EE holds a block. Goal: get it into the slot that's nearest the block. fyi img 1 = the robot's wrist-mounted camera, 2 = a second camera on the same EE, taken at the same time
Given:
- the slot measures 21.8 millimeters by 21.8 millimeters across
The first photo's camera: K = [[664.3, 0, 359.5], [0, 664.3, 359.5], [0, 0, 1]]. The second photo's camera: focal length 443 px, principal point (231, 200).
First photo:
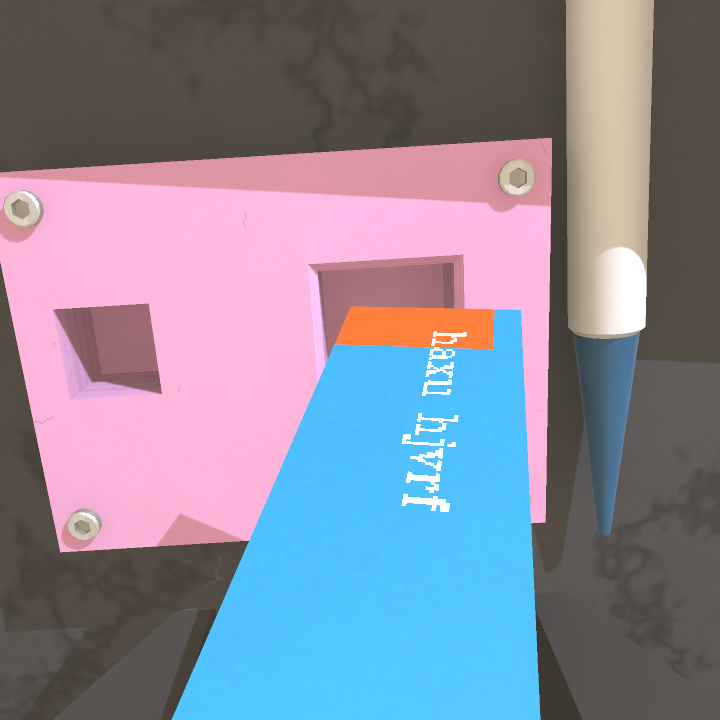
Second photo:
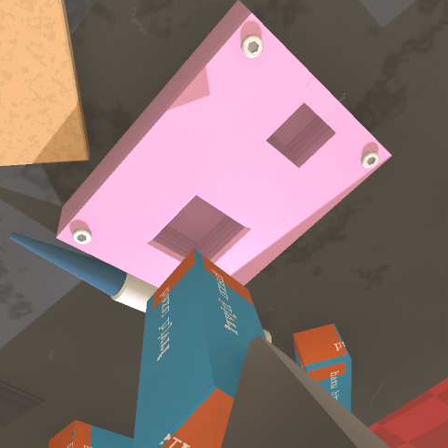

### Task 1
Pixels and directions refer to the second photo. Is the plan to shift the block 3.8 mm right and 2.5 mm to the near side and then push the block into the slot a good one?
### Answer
No. Swing the block's tail end 19° to the far side, pivoting on its tip. Then make that move, and slide it straight in.
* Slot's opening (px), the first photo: (389, 335)
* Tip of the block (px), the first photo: (434, 379)
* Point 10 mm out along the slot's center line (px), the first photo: (393, 351)
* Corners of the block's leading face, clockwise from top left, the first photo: (350, 306), (520, 309), (512, 447), (362, 438)
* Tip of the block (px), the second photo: (197, 295)
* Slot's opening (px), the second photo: (199, 235)
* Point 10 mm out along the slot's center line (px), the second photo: (203, 256)
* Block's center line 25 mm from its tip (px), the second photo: (204, 345)
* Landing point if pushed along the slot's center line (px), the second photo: (189, 243)
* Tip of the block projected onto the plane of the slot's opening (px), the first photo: (417, 337)
